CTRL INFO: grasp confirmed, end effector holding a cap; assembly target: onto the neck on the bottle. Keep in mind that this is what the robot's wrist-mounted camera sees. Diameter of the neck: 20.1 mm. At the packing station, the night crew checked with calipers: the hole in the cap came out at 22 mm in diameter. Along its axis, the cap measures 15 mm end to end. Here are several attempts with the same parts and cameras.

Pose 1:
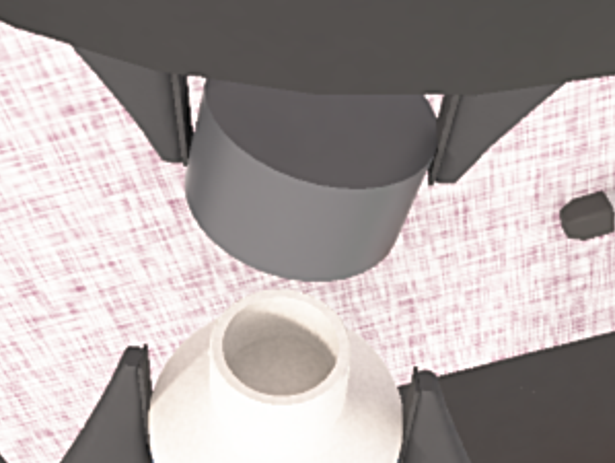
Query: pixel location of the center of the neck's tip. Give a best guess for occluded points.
(280, 344)
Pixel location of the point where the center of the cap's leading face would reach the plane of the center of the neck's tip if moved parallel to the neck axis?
(284, 344)

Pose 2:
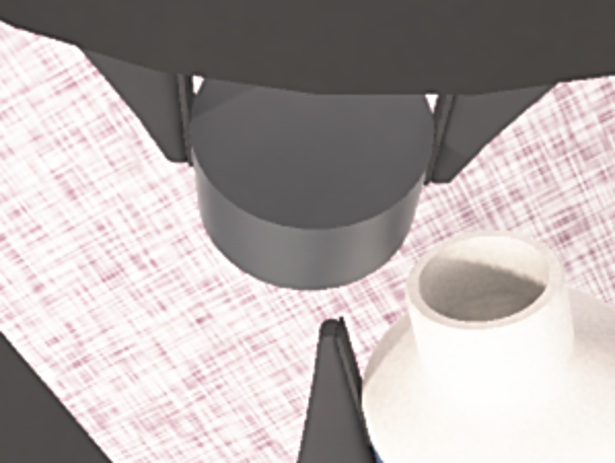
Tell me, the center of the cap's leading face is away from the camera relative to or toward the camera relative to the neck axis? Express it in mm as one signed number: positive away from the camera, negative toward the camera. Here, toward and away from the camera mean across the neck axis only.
1.5
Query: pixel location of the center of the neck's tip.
(482, 276)
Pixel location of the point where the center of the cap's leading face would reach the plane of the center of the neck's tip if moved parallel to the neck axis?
(339, 301)
